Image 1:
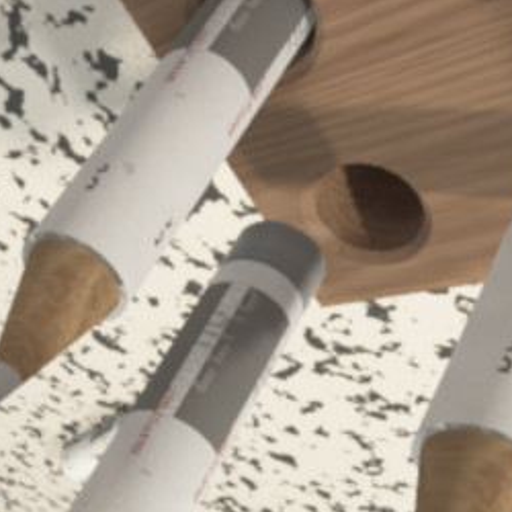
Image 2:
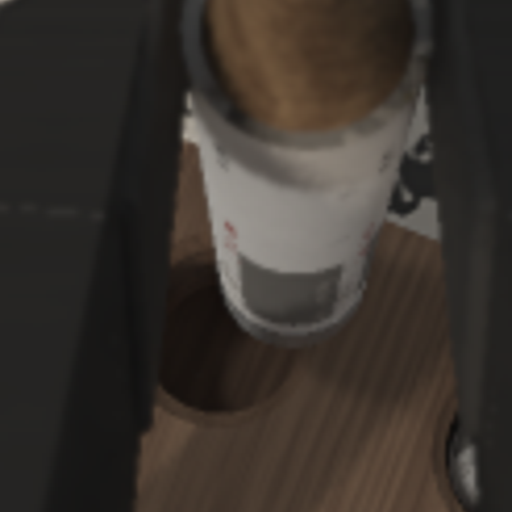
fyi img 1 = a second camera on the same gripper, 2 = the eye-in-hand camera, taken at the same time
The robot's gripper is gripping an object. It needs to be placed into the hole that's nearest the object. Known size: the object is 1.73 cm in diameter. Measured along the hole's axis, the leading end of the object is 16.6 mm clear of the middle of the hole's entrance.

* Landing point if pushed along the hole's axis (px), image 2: x=291, y=299
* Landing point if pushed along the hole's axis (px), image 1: x=317, y=194
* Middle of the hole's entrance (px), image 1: x=364, y=215
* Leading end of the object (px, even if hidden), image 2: x=293, y=275
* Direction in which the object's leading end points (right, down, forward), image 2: [-0.02, 0.39, 0.92]
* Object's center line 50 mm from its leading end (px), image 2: x=299, y=170
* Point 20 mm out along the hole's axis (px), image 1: x=323, y=289
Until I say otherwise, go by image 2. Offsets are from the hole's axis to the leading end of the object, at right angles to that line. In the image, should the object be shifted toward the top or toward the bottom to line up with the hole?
Toward the bottom
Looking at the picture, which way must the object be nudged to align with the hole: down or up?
Down
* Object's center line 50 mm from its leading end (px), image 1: x=160, y=462
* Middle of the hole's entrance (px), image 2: x=221, y=326
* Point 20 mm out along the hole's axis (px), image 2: x=216, y=299
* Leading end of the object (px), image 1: x=282, y=253
